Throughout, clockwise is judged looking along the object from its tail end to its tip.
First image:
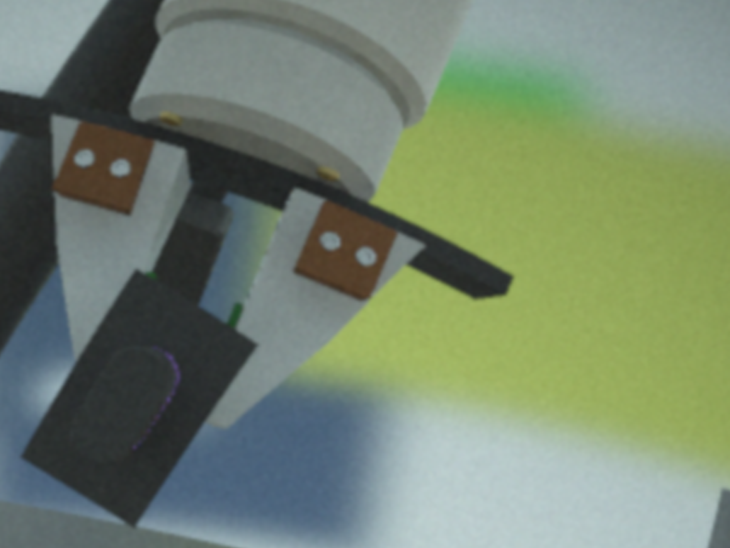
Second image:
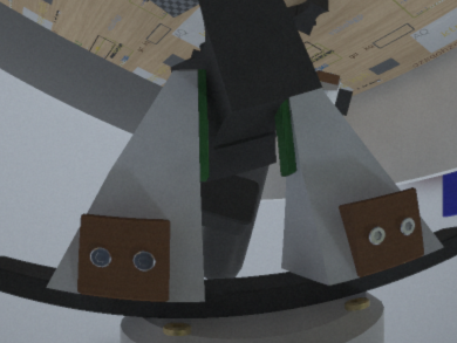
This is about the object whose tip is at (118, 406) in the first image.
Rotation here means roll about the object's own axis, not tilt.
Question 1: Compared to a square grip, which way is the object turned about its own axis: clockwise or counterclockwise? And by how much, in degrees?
13 degrees counterclockwise
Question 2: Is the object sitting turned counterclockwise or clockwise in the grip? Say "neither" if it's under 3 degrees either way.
counterclockwise
